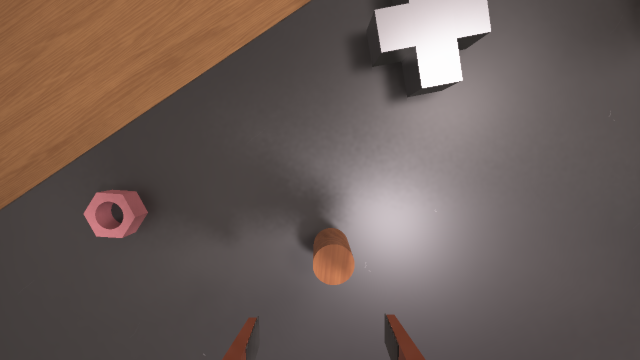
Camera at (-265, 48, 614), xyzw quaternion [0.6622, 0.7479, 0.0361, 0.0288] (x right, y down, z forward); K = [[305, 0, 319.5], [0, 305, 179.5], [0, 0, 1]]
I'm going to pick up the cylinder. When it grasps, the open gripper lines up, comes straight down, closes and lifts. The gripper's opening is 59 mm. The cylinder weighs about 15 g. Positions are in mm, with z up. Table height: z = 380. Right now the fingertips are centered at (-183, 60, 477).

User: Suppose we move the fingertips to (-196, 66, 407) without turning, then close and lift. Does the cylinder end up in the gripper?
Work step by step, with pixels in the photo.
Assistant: Open fingertips: (290, 254) and (374, 253)
Their height above the table: 27 mm
Way in: clear.
The fingers overlap it by 15 mm from their tips.
Width at the pads: 26 mm
Once gripped, the pads press on it head-on.
Weight: about 15 g
Center of mass: (332, 253), 2 mm horizontally from the middle of where it's gripped
The pads can hold that.
Answer: Yes

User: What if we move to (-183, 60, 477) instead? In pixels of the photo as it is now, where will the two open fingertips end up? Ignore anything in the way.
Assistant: (259, 330) and (384, 327)

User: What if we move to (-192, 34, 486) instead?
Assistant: (198, 315) and (333, 312)

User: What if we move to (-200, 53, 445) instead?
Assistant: (261, 267) and (364, 265)
